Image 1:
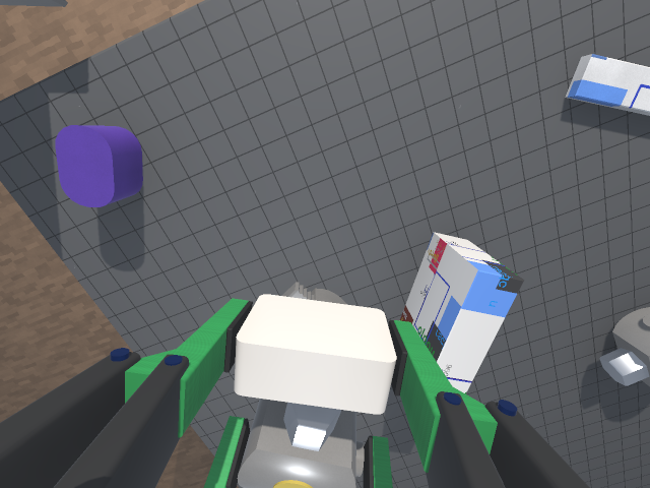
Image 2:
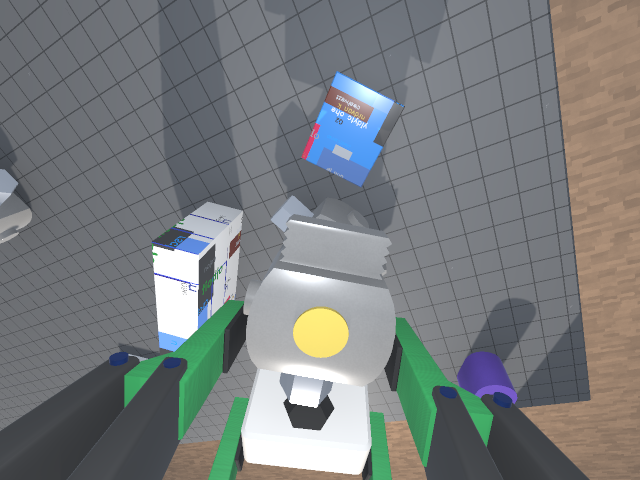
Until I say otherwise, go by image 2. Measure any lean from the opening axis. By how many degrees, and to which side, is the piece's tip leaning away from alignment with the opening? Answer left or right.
5 degrees, left

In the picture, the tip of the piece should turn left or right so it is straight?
right

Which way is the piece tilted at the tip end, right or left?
Left

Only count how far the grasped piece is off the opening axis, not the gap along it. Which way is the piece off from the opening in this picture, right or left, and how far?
Left, 2.9 mm

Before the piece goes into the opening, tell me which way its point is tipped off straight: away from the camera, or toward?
Toward
